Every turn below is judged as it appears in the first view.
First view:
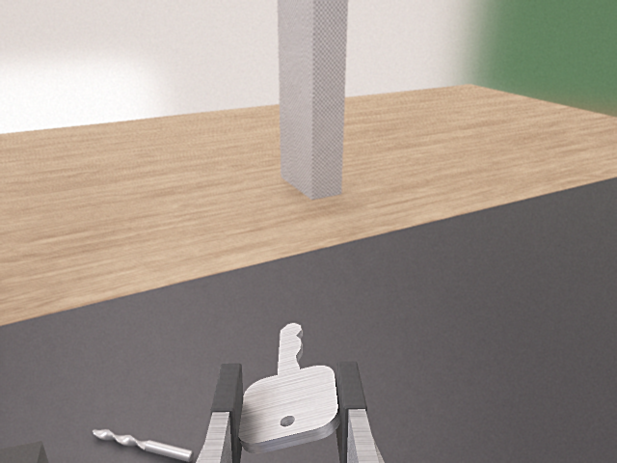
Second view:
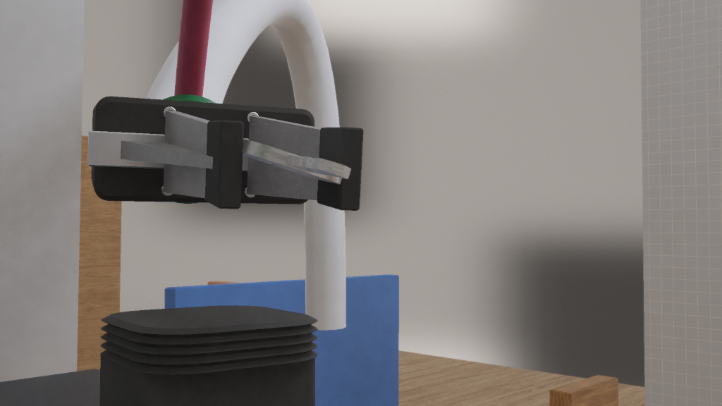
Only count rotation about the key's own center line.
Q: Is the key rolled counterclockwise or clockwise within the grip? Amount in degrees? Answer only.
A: 15.6° counterclockwise
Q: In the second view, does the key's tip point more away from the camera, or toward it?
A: Toward
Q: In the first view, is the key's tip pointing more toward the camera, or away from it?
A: Away
